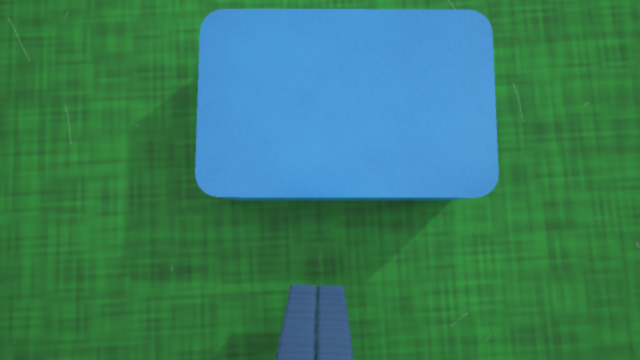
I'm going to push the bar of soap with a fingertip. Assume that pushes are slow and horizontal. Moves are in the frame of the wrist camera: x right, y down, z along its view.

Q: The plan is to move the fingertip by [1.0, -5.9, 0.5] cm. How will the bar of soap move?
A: It slides along with almost no turn.
